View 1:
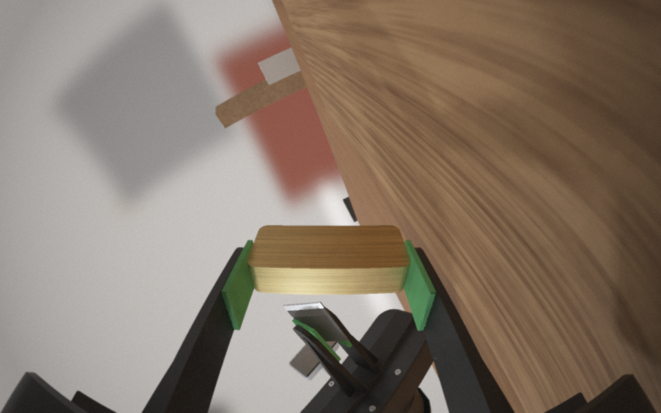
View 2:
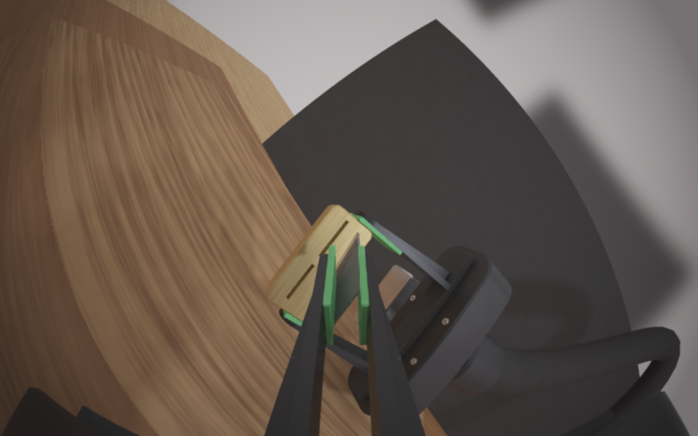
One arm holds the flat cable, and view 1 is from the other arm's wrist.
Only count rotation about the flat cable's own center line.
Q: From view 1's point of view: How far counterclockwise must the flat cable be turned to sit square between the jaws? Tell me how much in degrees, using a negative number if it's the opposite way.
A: -28

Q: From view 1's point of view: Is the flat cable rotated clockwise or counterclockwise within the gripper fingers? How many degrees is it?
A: Counterclockwise, 28°
